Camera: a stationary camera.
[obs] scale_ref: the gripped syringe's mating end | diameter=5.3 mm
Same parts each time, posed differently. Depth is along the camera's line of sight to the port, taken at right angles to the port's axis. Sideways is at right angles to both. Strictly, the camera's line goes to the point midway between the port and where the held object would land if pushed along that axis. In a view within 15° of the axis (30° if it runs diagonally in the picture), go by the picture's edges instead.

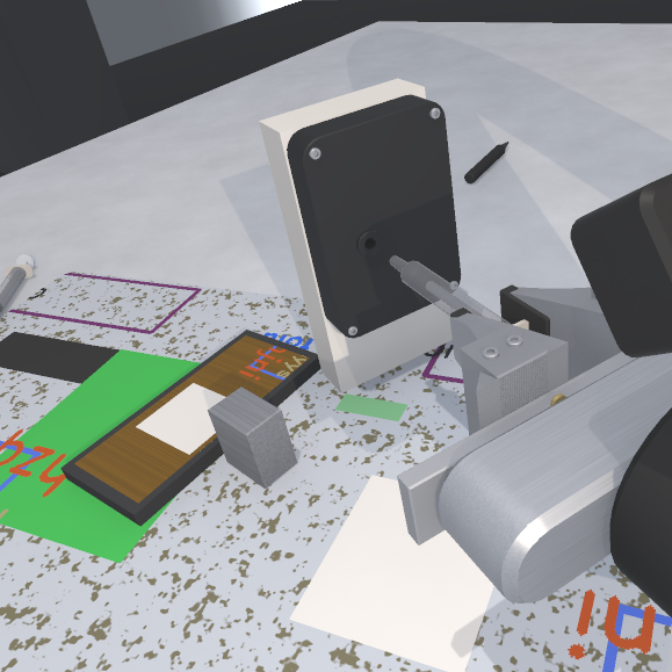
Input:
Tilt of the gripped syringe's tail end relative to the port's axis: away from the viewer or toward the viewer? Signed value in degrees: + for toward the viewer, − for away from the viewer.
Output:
0

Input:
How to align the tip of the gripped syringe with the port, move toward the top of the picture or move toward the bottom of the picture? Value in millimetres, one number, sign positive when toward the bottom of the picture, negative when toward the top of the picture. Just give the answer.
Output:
0.0
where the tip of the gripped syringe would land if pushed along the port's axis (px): (370, 244)

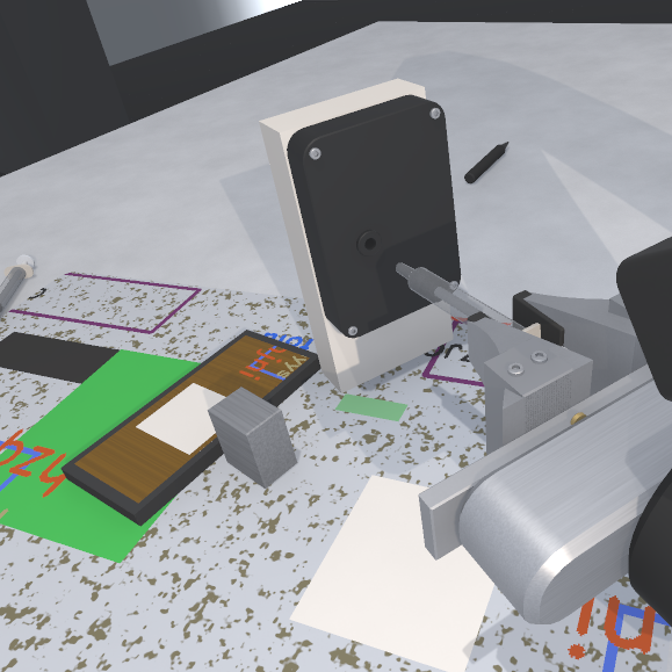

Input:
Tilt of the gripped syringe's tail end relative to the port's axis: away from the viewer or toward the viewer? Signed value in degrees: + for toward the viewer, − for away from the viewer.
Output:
0

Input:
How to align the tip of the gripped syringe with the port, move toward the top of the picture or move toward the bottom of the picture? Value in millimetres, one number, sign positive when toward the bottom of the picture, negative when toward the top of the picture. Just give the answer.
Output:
-1.0
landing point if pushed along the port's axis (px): (371, 247)

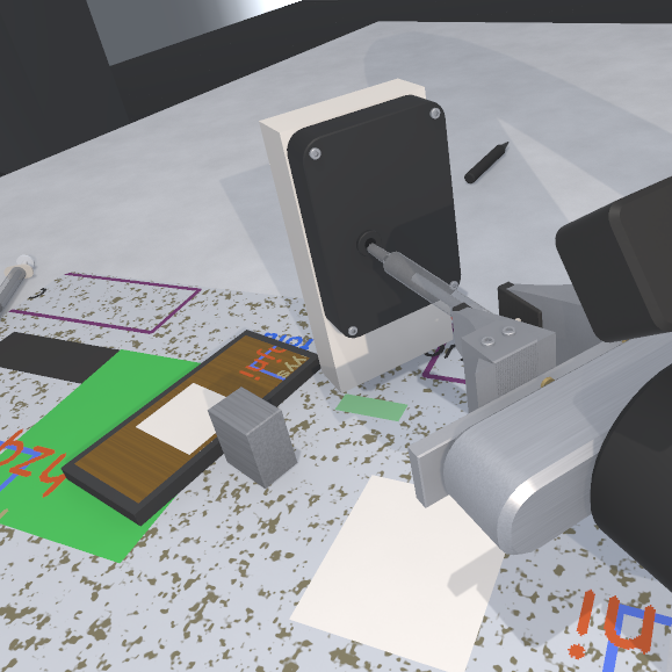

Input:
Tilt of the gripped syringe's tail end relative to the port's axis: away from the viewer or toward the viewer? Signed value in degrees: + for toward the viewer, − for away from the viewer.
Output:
-17

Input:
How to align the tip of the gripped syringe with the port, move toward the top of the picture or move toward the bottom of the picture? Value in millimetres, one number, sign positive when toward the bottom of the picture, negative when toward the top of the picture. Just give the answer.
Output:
-1.2
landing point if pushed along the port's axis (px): (368, 245)

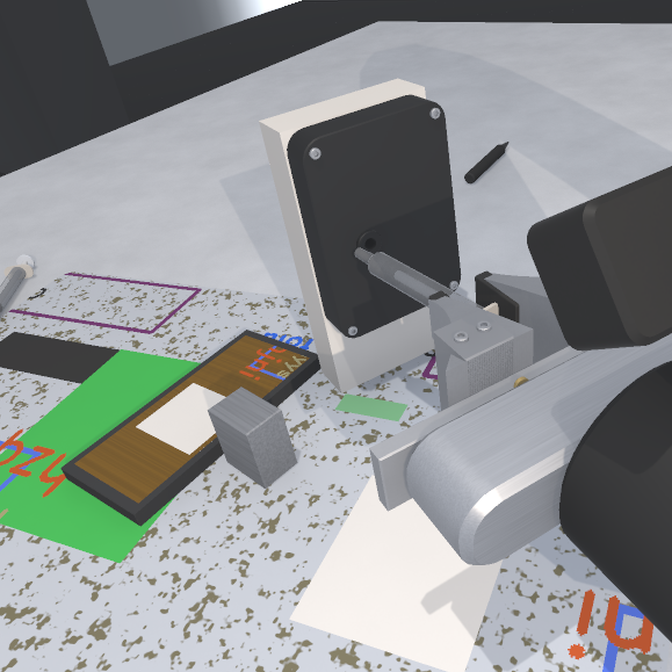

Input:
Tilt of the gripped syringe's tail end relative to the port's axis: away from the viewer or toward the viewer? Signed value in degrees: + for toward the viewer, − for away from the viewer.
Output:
-6

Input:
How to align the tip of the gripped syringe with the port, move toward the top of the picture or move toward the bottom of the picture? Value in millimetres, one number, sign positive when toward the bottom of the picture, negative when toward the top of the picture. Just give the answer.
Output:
-5.9
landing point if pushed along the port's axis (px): (355, 249)

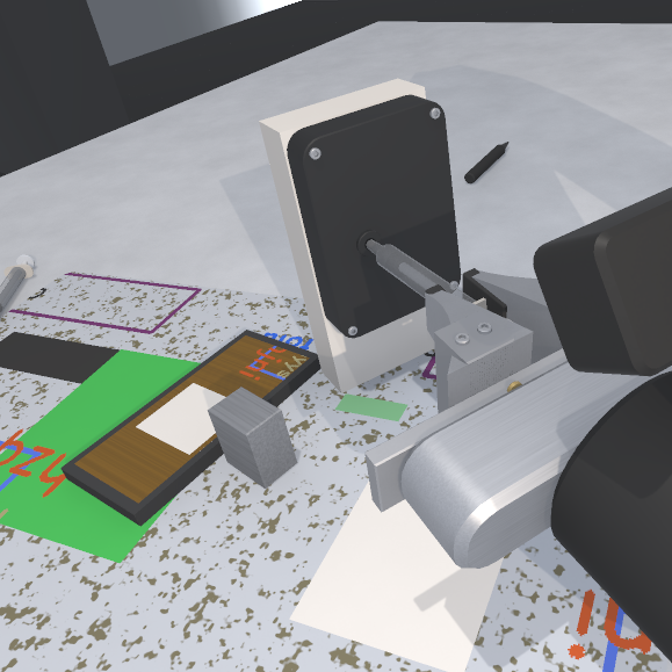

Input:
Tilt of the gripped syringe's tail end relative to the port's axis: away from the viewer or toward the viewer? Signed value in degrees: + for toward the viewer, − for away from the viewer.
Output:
0

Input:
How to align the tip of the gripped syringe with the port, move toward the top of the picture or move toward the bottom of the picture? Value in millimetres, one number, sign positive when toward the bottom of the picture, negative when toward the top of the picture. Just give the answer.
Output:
-0.1
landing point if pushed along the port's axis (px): (370, 244)

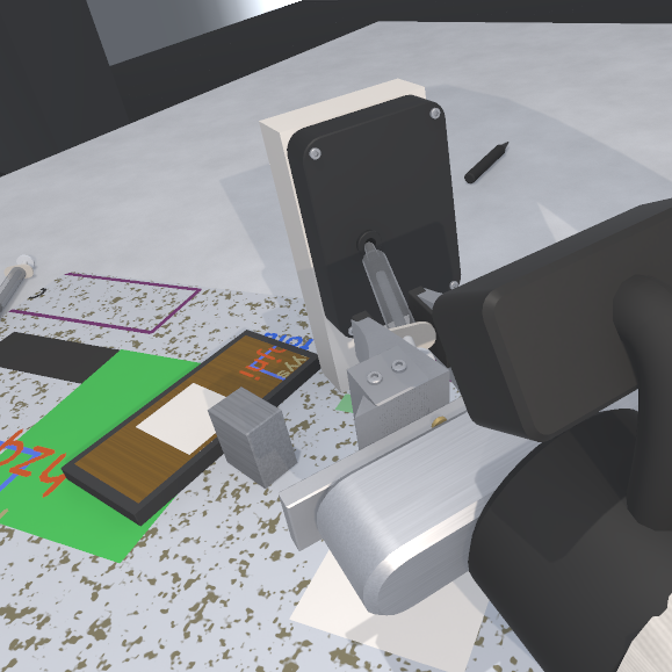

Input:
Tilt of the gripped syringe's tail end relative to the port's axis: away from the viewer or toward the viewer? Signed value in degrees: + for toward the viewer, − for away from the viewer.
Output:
+13

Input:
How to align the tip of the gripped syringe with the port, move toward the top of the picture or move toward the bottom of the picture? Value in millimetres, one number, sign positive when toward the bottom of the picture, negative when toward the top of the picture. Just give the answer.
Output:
-1.3
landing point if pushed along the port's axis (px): (367, 245)
